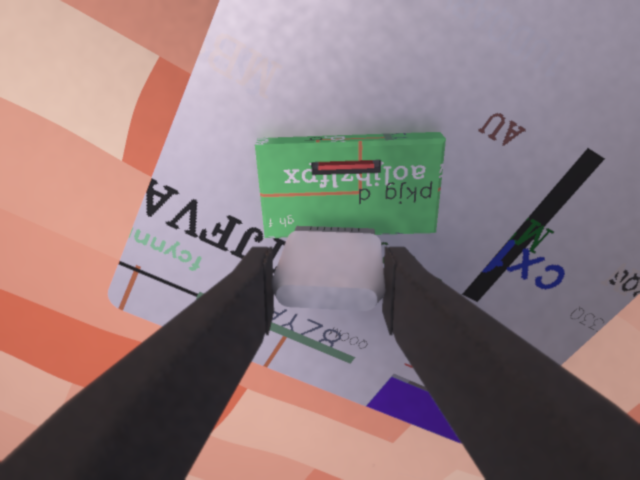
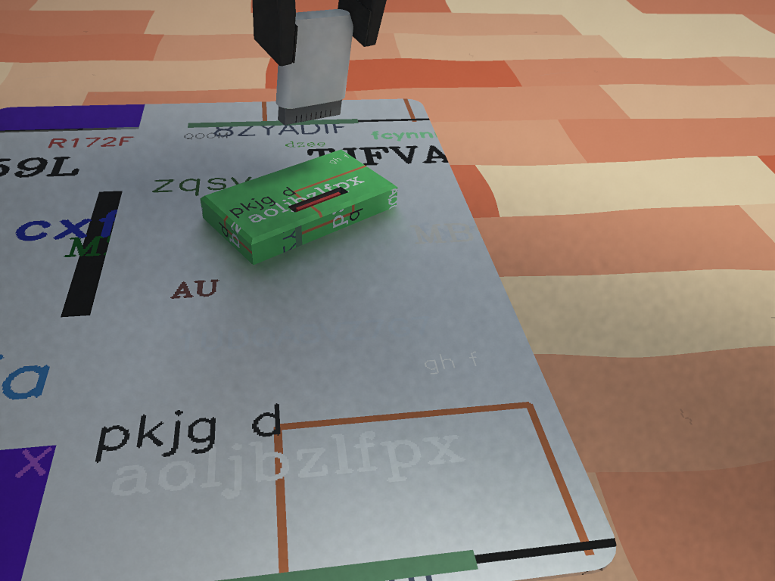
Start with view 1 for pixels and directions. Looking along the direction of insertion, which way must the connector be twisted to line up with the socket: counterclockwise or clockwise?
counterclockwise

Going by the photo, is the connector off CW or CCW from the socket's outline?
It's off 2° CW.

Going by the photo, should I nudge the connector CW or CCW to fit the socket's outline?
Nudge it 2° CCW.

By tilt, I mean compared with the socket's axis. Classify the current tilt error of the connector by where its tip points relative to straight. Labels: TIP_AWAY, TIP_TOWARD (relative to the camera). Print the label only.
TIP_AWAY

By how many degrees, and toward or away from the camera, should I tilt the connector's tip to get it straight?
4 degrees, toward the camera.

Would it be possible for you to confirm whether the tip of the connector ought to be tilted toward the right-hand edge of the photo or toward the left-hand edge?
It ought to be tilted toward the left-hand edge.

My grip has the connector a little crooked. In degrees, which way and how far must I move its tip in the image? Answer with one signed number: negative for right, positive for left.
4°

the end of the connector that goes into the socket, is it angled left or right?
right

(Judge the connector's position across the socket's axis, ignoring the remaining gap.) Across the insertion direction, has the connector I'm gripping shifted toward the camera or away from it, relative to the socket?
It has shifted away from the camera.

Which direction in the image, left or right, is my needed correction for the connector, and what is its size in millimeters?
Right, 8.1 mm

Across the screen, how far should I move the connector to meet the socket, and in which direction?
8.1 mm to the right

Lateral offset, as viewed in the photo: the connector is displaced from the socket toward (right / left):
Left
